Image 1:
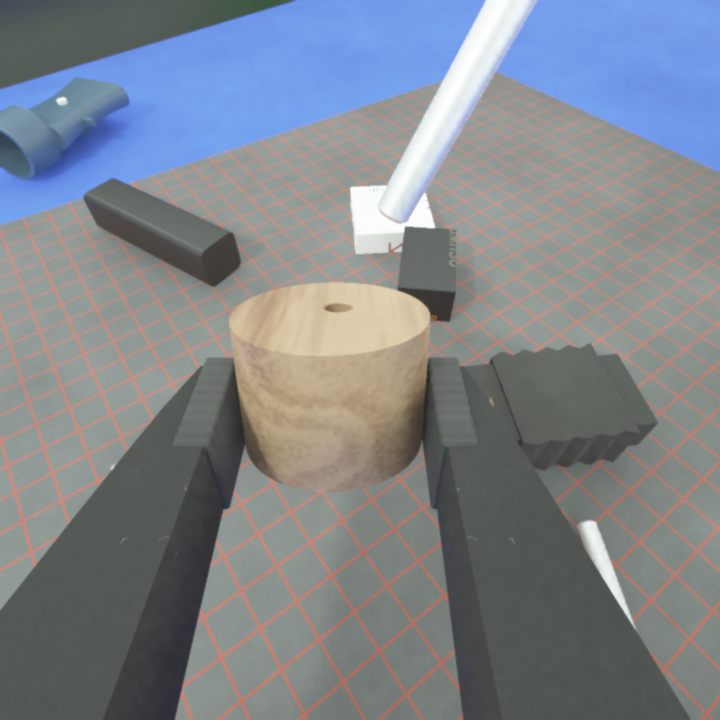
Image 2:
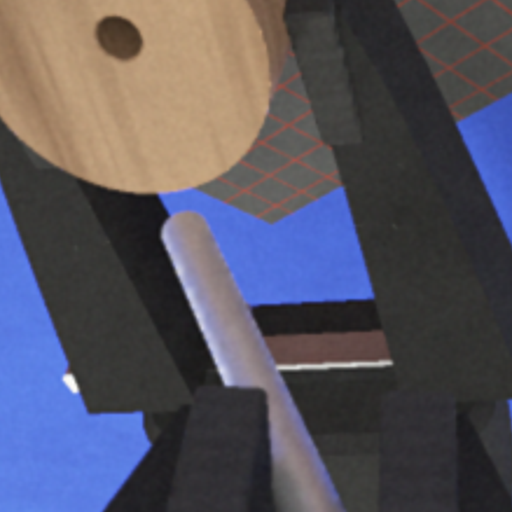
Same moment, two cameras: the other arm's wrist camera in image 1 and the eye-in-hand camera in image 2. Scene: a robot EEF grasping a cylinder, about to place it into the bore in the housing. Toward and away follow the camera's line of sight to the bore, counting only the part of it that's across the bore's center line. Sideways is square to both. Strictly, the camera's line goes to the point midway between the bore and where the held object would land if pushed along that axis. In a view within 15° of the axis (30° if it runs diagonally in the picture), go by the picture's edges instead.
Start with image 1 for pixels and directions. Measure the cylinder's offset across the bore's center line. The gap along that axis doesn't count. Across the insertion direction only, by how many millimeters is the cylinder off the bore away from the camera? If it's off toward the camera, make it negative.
-13.7 mm
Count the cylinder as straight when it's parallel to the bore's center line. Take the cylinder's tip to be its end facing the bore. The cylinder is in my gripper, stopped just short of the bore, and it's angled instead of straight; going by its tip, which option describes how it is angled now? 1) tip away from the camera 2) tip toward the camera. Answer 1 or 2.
1
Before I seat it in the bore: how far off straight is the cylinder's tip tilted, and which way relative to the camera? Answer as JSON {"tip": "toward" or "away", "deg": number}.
{"tip": "away", "deg": 7}
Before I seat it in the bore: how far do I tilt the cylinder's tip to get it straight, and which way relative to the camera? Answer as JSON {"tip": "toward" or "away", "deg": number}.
{"tip": "toward", "deg": 7}
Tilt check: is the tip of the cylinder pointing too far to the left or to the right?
left
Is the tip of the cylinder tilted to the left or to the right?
The tip is tilted to the left.
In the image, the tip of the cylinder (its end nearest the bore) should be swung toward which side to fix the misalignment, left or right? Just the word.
right
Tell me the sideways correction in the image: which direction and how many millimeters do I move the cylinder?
Left, 8.7 mm
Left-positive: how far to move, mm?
8.7 mm
